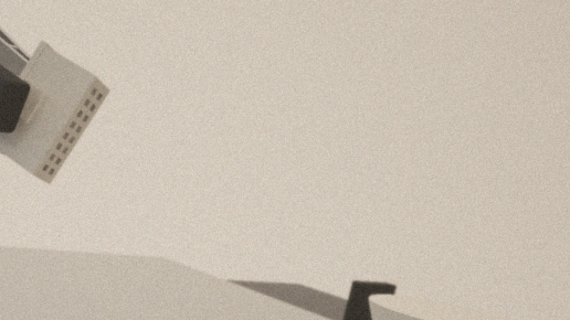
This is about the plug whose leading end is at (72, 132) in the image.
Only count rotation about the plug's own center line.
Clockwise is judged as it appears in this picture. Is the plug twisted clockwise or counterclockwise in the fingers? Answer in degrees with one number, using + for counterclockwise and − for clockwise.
-18
